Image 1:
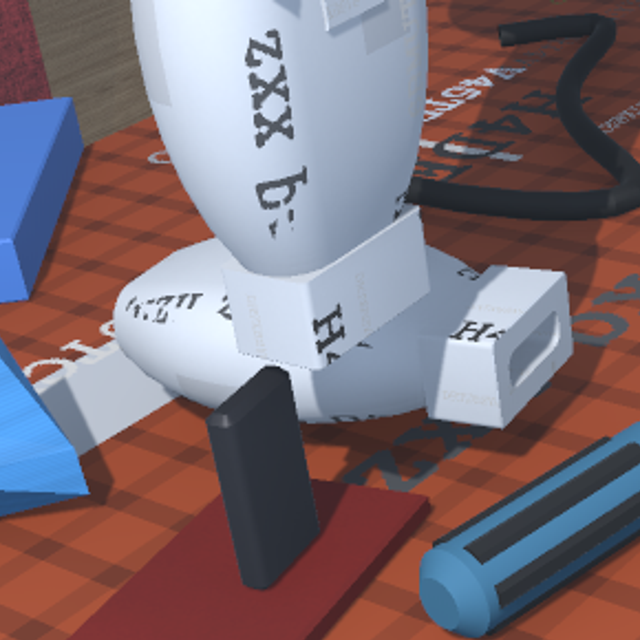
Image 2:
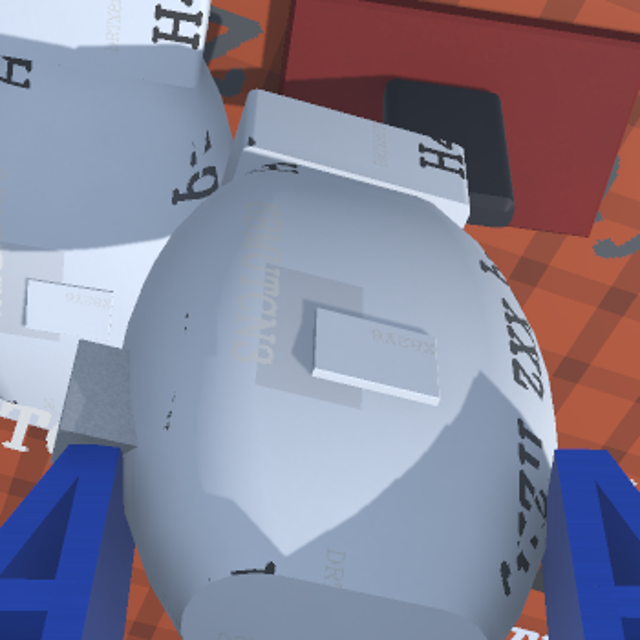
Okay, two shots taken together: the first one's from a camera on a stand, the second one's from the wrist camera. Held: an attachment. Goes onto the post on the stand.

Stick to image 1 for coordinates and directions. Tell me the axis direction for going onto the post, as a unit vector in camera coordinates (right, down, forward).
[0.11, 0.84, 0.53]
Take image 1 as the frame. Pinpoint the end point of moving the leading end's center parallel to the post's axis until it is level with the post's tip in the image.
(340, 344)
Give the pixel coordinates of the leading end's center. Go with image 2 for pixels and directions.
(341, 167)
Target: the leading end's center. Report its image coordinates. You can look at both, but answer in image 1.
(336, 321)
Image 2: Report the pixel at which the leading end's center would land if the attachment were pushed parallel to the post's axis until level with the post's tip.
(341, 151)
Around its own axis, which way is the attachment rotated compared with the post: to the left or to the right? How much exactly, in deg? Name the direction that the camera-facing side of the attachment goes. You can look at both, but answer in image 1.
left, 9 degrees
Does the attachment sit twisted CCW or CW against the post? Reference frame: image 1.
It sits twisted 9° CW.
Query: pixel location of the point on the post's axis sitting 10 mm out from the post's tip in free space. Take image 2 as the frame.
(453, 255)
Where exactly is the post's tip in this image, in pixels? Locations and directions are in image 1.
(246, 389)
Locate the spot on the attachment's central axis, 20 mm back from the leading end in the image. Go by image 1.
(315, 194)
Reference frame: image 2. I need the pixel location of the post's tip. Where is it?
(450, 211)
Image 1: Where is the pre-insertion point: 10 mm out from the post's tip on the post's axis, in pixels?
(233, 326)
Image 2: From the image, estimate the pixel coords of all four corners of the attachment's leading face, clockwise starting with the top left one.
(250, 85), (466, 145), (424, 243), (219, 189)
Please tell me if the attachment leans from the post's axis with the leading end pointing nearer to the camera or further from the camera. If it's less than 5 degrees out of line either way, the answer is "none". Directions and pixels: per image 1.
none
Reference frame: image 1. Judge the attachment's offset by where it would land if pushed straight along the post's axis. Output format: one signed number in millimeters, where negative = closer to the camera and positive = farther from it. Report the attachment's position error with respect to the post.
9.0
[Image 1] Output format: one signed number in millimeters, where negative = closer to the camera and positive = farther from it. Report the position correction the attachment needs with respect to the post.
-9.0
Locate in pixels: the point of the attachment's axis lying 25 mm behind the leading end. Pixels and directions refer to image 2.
(339, 285)
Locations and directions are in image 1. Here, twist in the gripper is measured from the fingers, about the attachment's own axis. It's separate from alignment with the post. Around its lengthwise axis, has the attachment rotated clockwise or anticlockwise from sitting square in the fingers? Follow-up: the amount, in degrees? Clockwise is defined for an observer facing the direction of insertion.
clockwise, 17 degrees
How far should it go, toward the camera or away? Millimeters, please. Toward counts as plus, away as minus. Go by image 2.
-10.0 mm
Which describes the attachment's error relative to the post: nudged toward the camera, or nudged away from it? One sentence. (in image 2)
It's nudged toward the camera.
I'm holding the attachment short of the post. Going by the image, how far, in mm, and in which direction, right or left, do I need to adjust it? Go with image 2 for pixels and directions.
14.2 mm, right
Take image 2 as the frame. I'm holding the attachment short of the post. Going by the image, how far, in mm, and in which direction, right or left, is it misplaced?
14.2 mm, left
